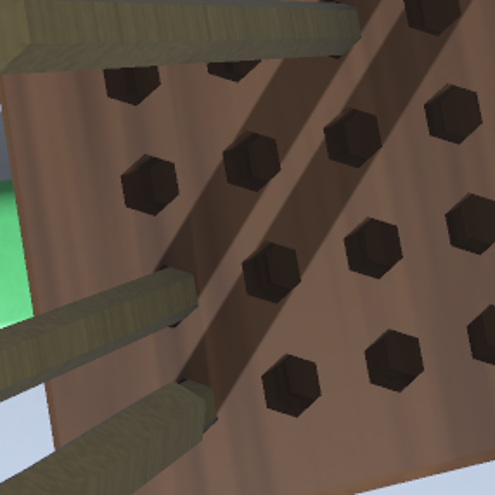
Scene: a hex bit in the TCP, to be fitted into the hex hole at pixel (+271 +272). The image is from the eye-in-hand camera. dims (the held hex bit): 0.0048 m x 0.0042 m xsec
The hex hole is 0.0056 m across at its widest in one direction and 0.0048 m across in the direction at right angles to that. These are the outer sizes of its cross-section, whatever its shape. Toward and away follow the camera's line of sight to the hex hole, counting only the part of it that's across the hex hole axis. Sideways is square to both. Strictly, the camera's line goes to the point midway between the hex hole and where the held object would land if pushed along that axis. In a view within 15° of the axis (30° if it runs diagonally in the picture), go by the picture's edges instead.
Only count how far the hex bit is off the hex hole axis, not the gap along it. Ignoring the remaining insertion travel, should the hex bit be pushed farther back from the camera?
Yes.
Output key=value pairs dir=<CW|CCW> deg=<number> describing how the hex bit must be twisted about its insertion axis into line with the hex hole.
dir=CCW deg=14
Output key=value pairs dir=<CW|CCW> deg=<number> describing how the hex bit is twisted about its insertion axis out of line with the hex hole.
dir=CW deg=14
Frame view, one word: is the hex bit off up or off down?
down
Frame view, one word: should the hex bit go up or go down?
up
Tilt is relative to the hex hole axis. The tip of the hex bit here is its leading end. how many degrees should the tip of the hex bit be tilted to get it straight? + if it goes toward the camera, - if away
+4°
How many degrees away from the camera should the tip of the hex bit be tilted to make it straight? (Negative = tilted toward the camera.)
-4°
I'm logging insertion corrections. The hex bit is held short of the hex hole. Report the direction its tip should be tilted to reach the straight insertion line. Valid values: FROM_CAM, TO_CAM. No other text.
TO_CAM
